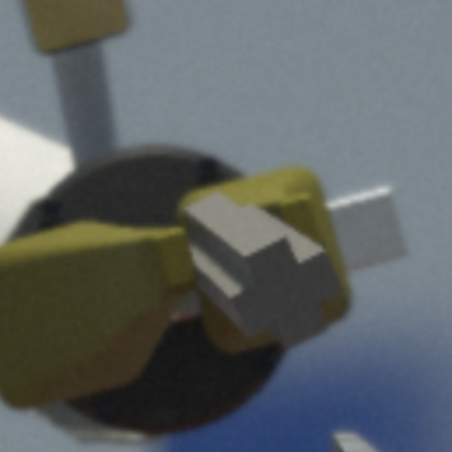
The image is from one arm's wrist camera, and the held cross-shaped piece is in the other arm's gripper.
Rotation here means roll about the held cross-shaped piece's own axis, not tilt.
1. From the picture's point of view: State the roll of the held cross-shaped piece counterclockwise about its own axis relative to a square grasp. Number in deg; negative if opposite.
11
